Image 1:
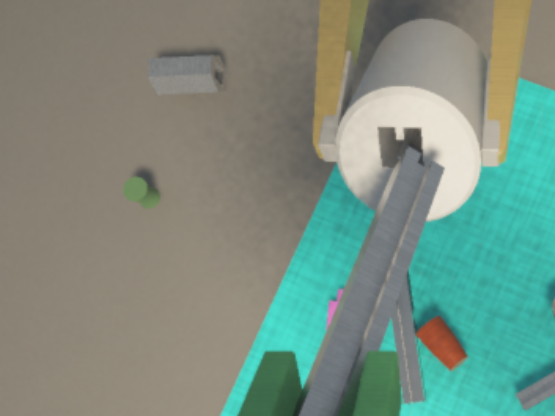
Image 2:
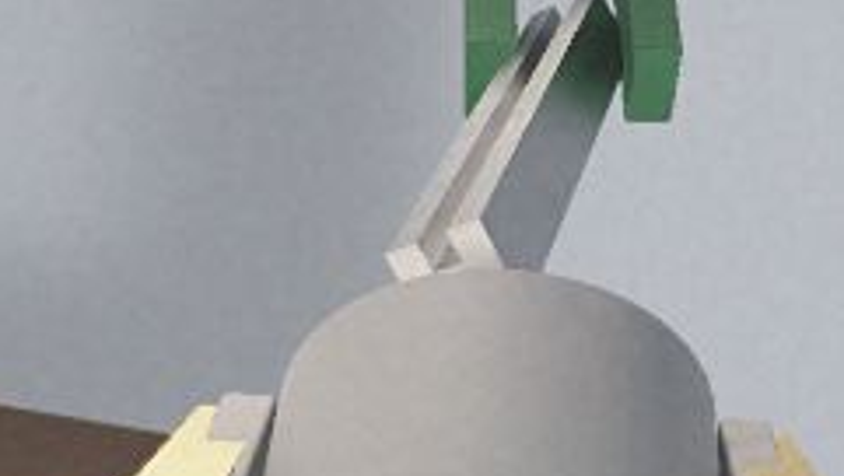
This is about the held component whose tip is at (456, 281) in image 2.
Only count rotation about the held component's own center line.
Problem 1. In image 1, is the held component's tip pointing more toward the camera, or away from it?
away
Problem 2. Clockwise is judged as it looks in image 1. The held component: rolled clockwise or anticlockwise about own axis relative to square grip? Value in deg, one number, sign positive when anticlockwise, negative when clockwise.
-29
